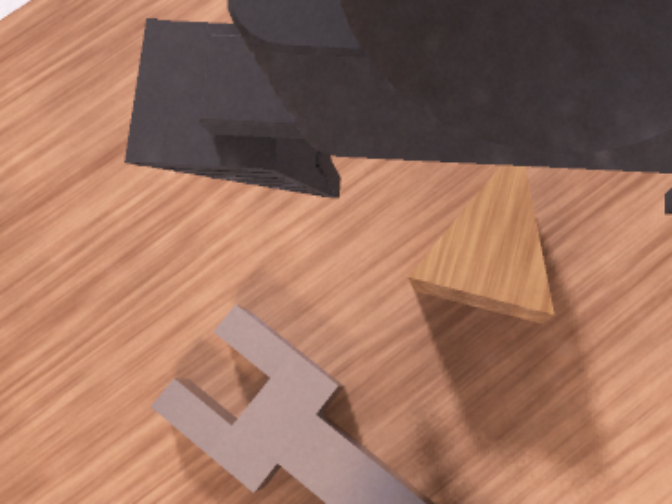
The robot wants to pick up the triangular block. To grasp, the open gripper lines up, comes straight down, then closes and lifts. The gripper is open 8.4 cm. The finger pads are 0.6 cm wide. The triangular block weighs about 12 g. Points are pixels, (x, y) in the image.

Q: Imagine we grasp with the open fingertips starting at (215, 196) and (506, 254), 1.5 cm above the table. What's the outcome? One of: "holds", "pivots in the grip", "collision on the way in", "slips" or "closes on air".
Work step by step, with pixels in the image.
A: Way in: a finger hits the triangular block at (509, 257).
Answer: collision on the way in
